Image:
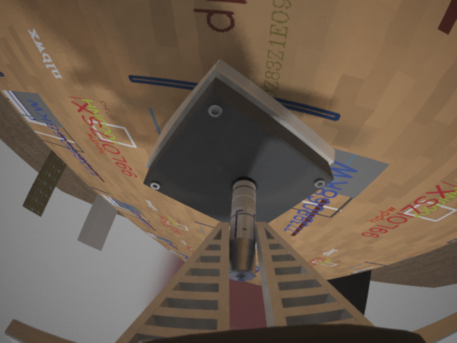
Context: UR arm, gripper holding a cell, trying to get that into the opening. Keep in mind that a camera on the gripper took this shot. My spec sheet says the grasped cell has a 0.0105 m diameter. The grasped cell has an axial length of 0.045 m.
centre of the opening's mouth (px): (243, 186)
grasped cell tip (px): (244, 187)
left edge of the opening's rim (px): (232, 186)
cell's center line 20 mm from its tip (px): (243, 222)
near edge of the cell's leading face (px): (244, 179)
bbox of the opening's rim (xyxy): [232, 178, 255, 194]
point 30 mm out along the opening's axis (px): (242, 241)
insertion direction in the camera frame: [0.06, -0.69, 0.72]
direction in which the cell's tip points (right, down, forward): [0.07, -0.69, 0.72]
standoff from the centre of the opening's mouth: 2.5 mm
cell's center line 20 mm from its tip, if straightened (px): (243, 222)
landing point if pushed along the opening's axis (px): (244, 183)

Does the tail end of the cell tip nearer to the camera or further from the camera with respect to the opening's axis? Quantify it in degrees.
0°

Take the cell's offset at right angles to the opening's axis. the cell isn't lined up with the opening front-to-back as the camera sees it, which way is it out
forward, toward the camera

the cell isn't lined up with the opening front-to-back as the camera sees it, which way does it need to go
back, away from the camera
